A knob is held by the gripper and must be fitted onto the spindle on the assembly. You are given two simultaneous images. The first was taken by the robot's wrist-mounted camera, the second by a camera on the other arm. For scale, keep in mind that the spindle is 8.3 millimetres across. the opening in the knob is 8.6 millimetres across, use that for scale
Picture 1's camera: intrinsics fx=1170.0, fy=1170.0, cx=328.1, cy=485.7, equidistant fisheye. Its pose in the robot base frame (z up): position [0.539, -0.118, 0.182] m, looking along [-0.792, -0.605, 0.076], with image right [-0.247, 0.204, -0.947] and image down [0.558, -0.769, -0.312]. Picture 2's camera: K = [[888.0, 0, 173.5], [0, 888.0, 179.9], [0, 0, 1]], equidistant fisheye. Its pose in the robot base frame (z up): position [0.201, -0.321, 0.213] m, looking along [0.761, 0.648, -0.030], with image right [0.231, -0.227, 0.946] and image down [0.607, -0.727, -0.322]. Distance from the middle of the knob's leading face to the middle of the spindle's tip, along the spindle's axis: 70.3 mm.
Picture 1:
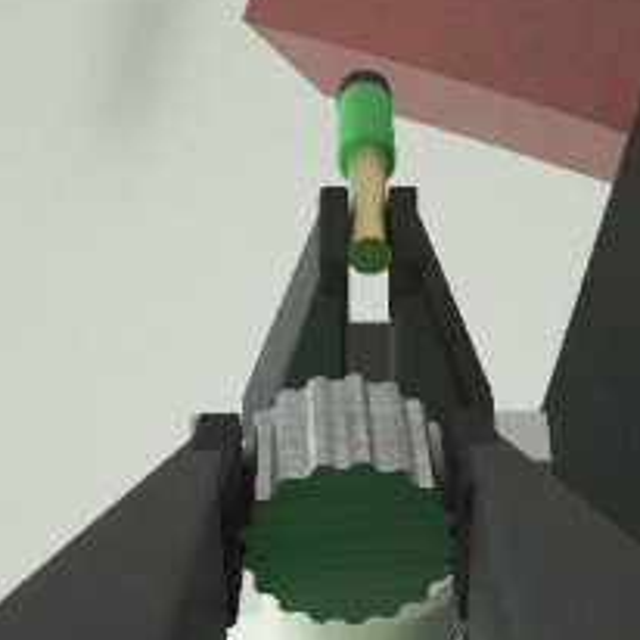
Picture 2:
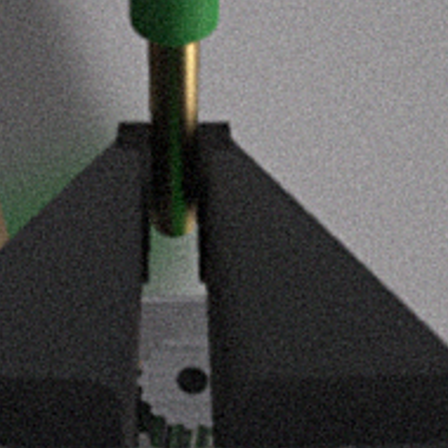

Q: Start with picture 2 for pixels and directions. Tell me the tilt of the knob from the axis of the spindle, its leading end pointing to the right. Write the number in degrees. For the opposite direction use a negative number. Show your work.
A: Leading end at (192, 380)
10 mm back along its center line: (189, 398)
If it were straight, that would be at (191, 398)
The difference has a component of 2.0 px to the left
At about 3.73 px/mm, that's 2.0 / 3.73 = 0.5 mm
Its rear end leans asin(0.5 / 10) = 3° that way, so its leading end points to the right
Final answer: 3
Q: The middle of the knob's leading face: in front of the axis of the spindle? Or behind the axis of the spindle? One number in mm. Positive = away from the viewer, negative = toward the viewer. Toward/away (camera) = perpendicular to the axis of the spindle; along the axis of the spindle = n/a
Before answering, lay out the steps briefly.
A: Leading end at (192, 380), spindle at (173, 220)
Gap along the axis ≈ 70.3 mm
Pushed straight on, it lands at (198, 205)
Its miss has a component of 15.5 px away from the viewer
Scale that way ≈ 3.97 px/mm
Offset = 15.5 / 3.97 = 3.9 mm
Final answer: 3.9
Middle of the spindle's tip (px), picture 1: (369, 256)
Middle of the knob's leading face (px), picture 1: (342, 457)
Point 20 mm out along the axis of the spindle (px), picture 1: (371, 306)
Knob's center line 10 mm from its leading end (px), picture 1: (346, 503)
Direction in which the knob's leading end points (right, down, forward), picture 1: [-0.04, -0.63, 0.77]
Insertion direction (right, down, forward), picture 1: [0.02, -0.62, 0.79]
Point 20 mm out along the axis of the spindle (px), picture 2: (173, 280)
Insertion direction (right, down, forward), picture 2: [0.00, -0.67, -0.75]
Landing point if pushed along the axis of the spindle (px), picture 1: (344, 238)
